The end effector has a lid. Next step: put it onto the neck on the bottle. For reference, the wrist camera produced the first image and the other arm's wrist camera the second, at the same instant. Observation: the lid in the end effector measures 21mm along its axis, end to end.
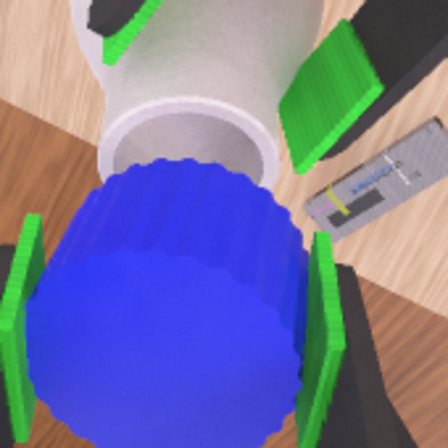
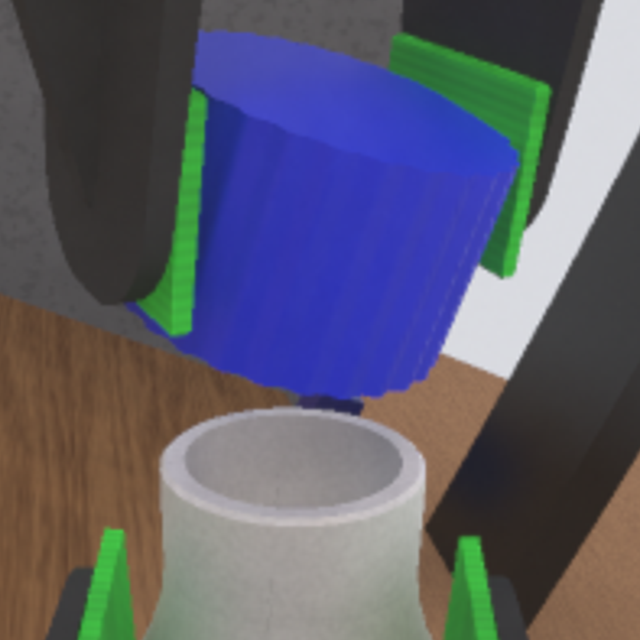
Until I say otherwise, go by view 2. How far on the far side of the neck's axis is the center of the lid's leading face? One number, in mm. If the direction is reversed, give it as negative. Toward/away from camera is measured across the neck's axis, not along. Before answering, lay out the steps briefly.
View 2: leading end at (276, 297), neck at (293, 457)
View 1: leading end at (186, 267), neck at (188, 168)
Let g be the gap along the axis, d the offset away from view 2's camera, and s the offset to the right in view 2
s ≈ -1.9 mm
In view 2 it looks 15.0 mm out along the axis: 0.9 g + 0.43 d = 15.0
In view 1 it looks 0.6 mm across the axis (right is positive): -0.55 d - 0.84 s = 0.6
Solving: g = 15.8 mm, d = 1.8 mm
Answer: 1.8
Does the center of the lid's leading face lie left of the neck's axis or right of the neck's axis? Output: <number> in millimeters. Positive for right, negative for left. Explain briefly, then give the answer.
Leading end at (276, 297), neck at (293, 457)
Gap along the axis ≈ 15.7 mm
Pushed straight on, it lands at (274, 448)
Its miss has a component of 19.4 px left
Scale that way ≈ 10.08 px/mm
Offset = 19.4 / 10.08 = 1.9 mm
Answer: -1.9
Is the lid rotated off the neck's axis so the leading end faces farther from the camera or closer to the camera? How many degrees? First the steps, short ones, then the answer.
If it were straight, the lid would be seen about 74° from end-on
It's seen about 64° from end-on
Its tail end leans 74 - 64 = 10° closer to the camera, so its leading end points farther from the camera
Answer: farther, 10°
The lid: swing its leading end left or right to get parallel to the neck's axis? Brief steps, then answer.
Leading end at (276, 297)
20 mm back along its center line: (341, 102)
If it were straight, that would be at (278, 85)
The difference has a component of 62.2 px right
At about 11.35 px/mm, that's 62.2 / 11.35 = 5.5 mm
Its tail end leans asin(5.5 / 20) = 16° that way, so its leading end points left
Answer: right
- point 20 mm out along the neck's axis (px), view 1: (181, 281)
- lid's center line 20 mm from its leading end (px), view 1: (157, 365)
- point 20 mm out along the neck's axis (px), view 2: (297, 258)
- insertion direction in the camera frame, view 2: [0.00, 0.92, 0.38]
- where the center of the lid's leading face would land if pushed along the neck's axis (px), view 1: (191, 181)
